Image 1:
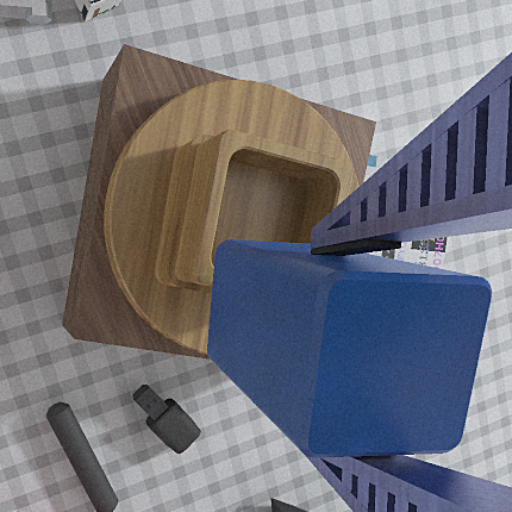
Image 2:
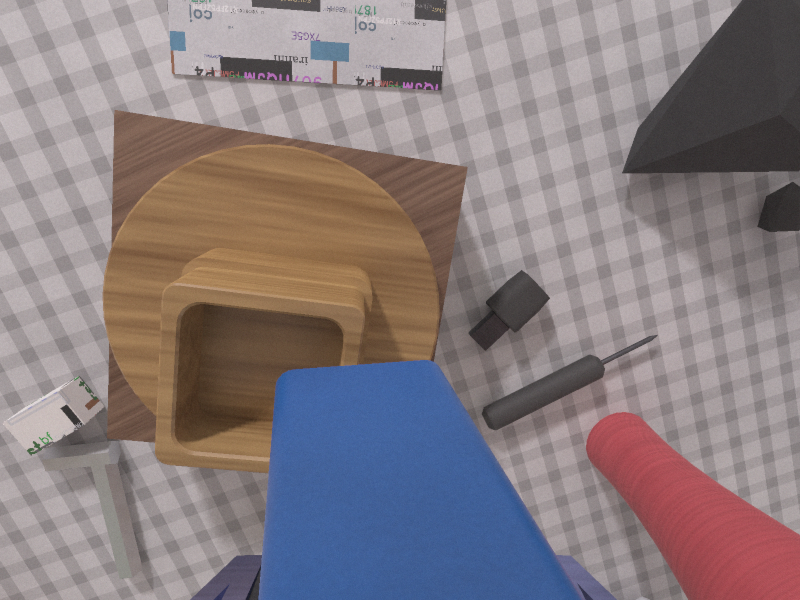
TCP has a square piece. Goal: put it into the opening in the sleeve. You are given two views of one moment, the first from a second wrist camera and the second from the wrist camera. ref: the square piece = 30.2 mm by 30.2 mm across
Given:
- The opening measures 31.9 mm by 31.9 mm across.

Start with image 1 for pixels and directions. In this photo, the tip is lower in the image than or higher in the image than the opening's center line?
Lower
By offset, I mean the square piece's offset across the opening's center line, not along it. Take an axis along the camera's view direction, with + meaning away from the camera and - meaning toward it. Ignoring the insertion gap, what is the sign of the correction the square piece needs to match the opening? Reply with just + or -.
+
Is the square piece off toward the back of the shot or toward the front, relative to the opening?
Toward the front
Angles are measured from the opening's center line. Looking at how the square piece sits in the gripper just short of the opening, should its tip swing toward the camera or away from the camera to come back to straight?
Its tip should swing 4° toward the camera.
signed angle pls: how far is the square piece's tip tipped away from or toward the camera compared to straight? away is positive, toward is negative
+4°
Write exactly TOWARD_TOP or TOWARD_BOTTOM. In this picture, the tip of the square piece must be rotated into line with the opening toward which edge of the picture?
TOWARD_BOTTOM
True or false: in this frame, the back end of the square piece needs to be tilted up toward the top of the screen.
True
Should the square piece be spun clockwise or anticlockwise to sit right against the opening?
clockwise
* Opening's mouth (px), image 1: (276, 221)
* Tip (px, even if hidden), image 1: (268, 303)
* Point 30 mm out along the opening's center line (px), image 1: (340, 214)
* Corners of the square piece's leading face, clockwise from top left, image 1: (219, 243), (327, 249), (312, 357), (209, 356)
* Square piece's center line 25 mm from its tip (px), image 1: (312, 326)
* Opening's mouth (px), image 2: (258, 387)
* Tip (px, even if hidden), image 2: (361, 434)
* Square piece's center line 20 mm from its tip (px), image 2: (376, 505)
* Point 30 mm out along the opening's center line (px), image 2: (220, 470)
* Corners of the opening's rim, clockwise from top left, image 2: (180, 302), (346, 322), (327, 464), (172, 450)
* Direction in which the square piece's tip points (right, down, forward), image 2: [-0.20, -0.30, 0.93]
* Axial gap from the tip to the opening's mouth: 0.0103 m
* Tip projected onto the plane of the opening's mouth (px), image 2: (360, 410)
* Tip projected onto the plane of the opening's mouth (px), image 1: (251, 300)
